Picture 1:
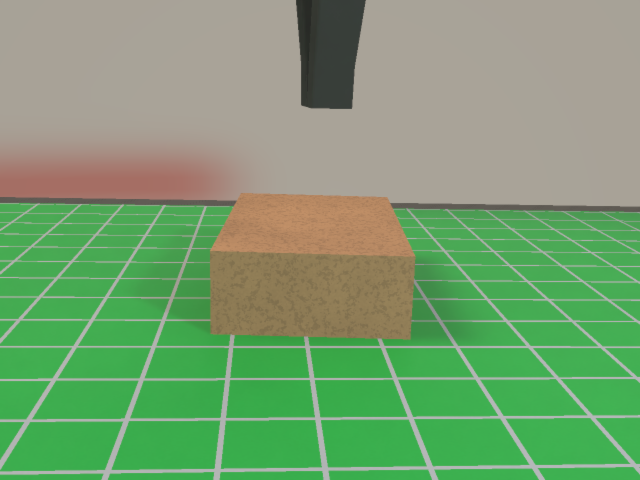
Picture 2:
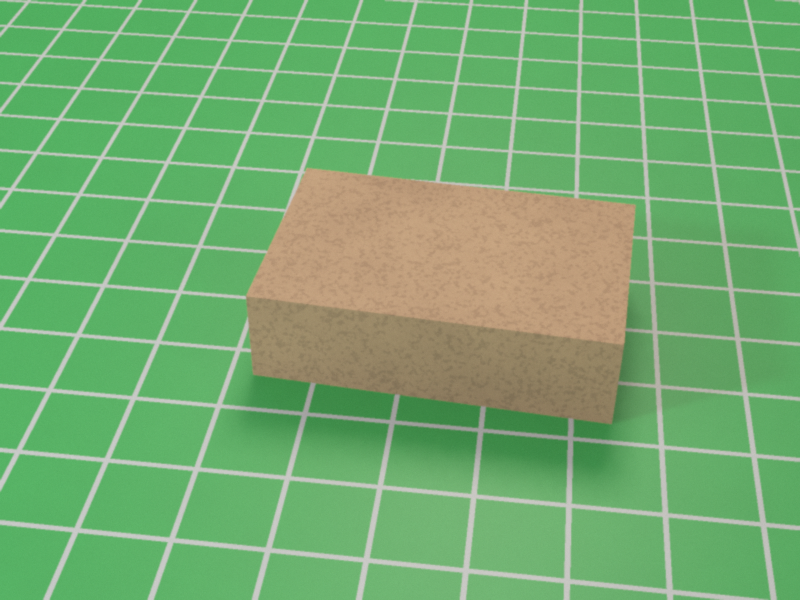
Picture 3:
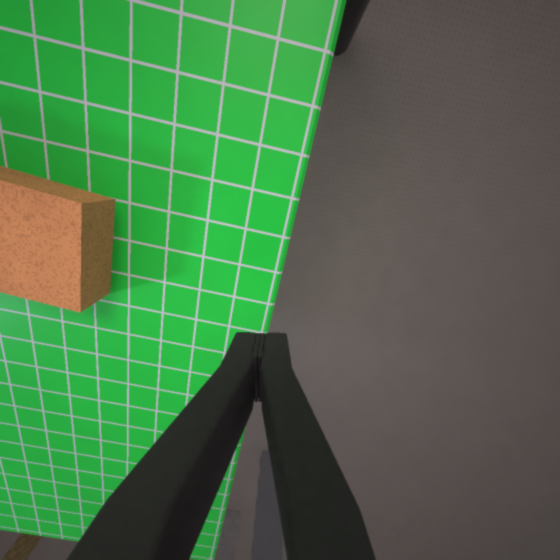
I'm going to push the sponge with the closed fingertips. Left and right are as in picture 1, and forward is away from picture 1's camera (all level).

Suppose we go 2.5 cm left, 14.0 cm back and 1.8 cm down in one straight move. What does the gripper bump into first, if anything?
Nothing
